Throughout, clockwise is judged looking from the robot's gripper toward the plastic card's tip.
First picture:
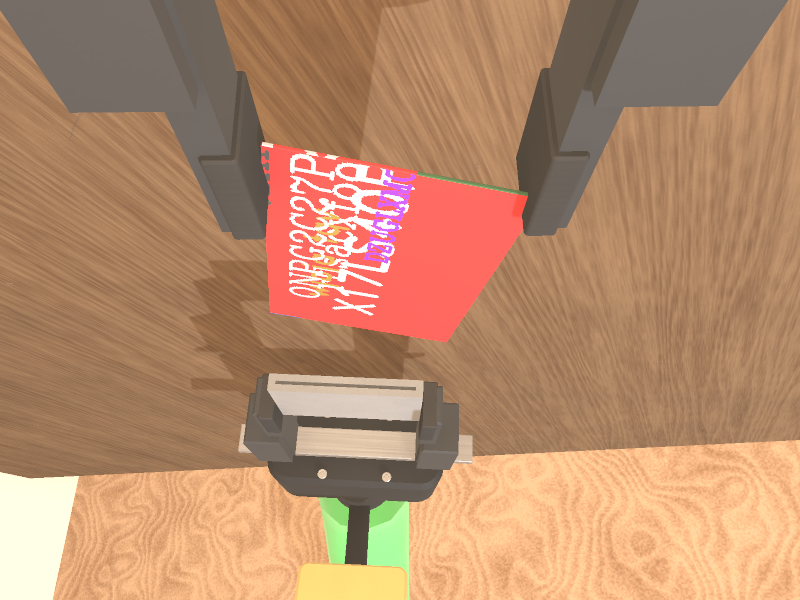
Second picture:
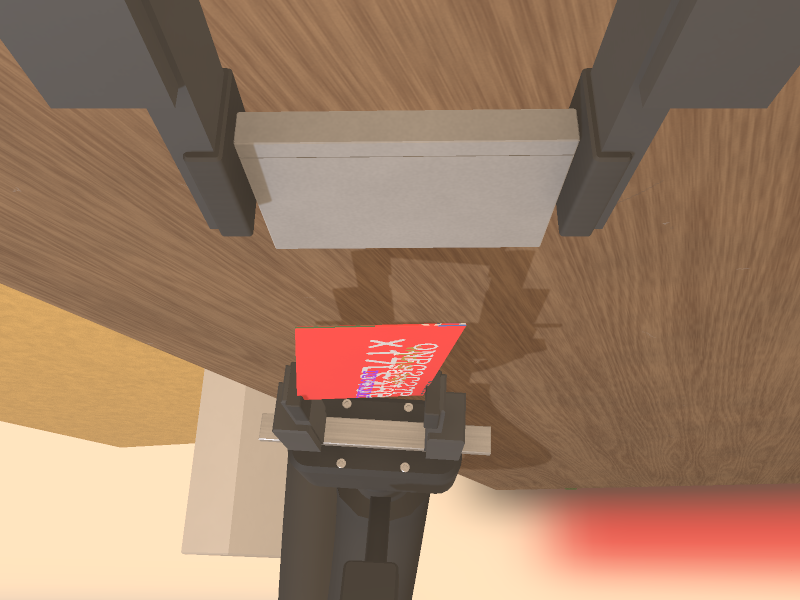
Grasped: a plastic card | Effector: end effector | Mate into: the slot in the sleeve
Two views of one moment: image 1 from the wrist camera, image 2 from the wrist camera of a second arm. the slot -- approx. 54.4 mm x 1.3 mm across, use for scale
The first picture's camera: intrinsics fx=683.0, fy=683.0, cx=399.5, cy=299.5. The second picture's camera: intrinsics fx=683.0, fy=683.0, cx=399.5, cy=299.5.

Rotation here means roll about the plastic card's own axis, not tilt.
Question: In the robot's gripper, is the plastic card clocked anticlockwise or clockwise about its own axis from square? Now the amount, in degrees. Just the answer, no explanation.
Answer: Clockwise, 8°

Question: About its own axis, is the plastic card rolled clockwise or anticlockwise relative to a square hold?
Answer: Clockwise
